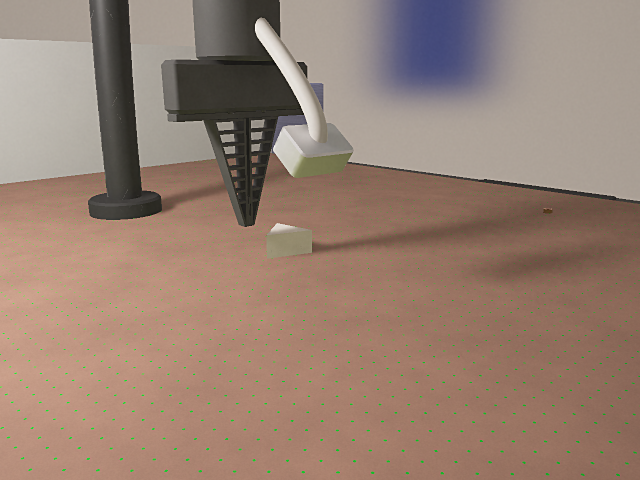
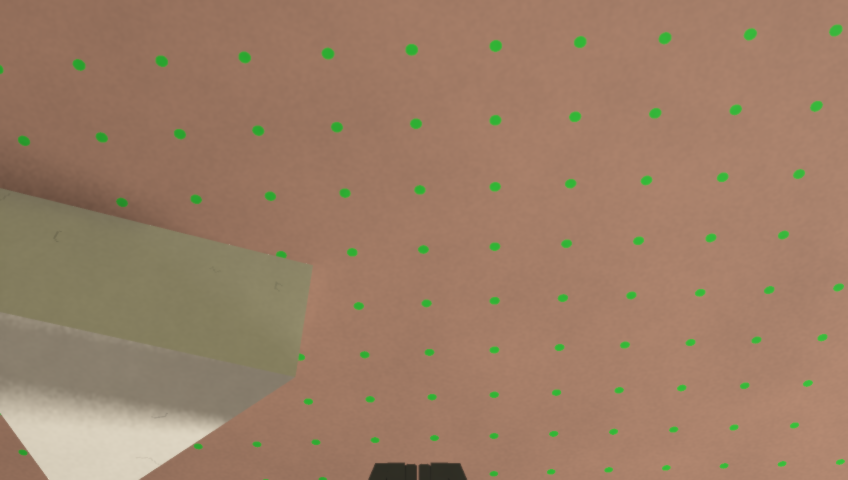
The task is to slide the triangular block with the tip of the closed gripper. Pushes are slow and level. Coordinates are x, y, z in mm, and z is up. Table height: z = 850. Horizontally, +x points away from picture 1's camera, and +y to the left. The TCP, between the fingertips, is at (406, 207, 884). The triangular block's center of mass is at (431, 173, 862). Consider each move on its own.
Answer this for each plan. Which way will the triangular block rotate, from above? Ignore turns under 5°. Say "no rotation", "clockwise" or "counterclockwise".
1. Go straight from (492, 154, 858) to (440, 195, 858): counterclockwise
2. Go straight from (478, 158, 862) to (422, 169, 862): clockwise
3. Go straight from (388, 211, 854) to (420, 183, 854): no rotation
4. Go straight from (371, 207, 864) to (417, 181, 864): clockwise
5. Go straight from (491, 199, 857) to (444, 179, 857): no rotation
